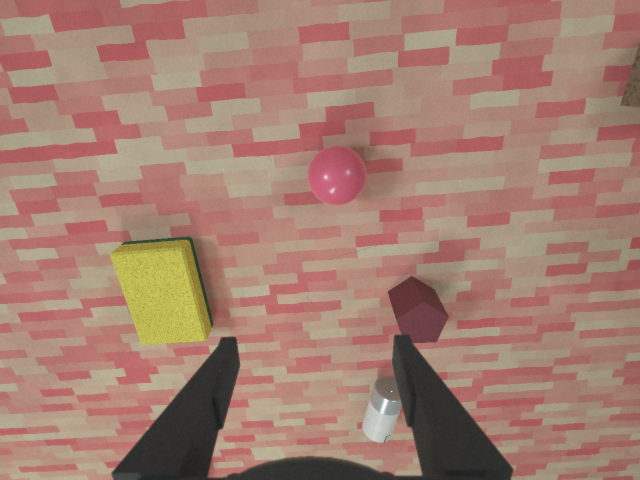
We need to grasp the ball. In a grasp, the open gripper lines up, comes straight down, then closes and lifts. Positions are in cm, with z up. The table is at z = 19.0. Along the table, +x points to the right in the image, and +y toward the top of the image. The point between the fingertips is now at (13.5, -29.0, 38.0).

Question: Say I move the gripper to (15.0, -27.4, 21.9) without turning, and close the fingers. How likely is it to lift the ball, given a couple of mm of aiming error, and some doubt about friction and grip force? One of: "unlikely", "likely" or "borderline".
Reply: borderline

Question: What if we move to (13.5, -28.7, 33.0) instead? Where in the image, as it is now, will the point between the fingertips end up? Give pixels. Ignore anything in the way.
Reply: (318, 278)

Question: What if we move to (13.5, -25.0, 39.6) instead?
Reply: (314, 282)

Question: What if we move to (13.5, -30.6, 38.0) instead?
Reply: (315, 380)

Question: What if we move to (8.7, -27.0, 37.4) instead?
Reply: (193, 298)

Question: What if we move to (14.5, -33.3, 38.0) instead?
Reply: (340, 426)

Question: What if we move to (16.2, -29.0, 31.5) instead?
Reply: (367, 270)

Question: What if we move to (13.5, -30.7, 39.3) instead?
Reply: (315, 408)

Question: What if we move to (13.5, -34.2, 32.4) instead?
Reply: (317, 354)
